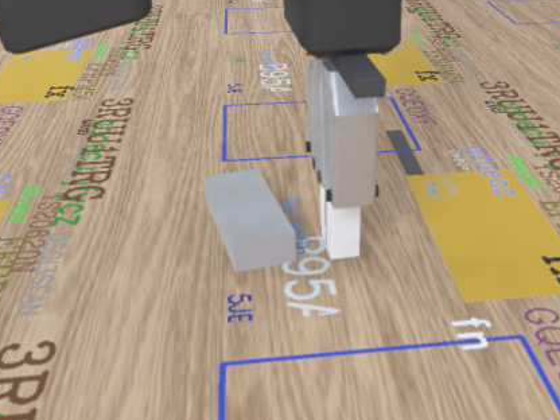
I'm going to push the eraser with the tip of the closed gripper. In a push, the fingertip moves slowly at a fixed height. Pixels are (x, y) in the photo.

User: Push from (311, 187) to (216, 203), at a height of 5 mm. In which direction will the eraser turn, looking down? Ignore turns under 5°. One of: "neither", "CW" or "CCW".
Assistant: CCW
